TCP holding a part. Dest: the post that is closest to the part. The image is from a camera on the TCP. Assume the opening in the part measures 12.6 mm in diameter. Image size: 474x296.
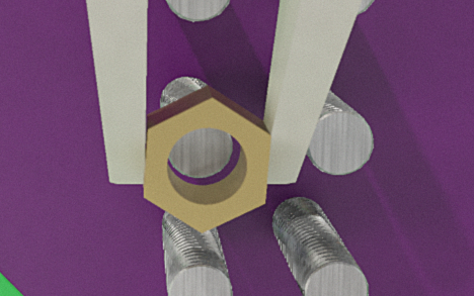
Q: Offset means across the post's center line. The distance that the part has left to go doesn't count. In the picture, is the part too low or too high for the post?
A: It's too high in the picture.

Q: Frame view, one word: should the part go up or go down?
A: down

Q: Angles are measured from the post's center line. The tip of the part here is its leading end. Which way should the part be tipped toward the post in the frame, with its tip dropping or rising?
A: dropping
